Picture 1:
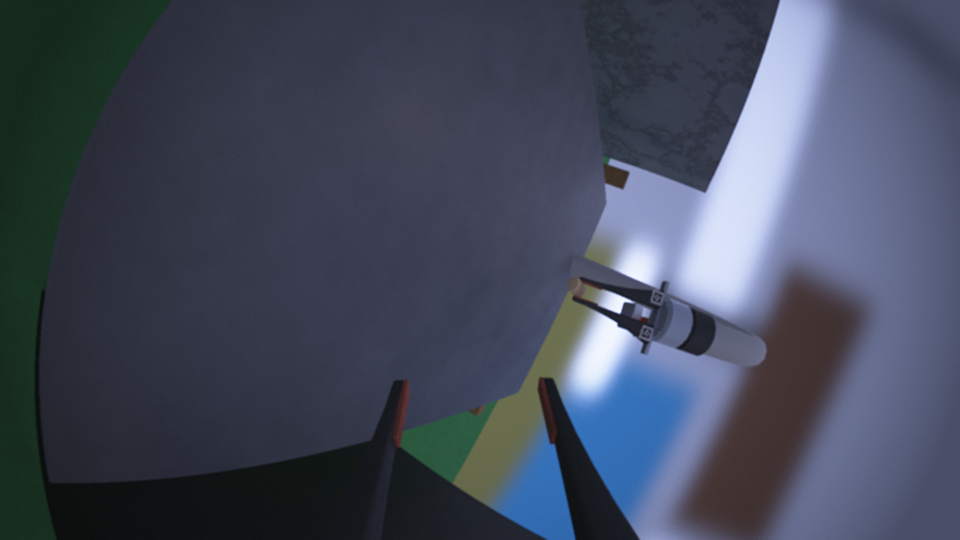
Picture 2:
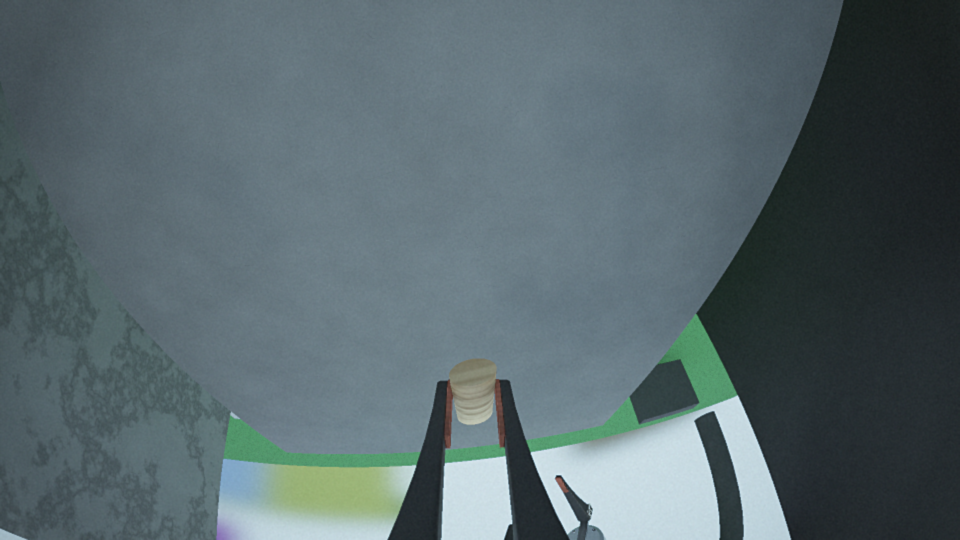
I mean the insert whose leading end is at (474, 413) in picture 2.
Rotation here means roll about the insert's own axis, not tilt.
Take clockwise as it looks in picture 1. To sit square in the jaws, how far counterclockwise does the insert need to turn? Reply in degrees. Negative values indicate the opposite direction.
13
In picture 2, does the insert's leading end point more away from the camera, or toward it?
Away
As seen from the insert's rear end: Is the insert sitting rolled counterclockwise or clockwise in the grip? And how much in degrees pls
13° counterclockwise
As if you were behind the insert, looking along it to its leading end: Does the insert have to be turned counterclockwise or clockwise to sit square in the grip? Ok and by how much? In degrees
13° clockwise
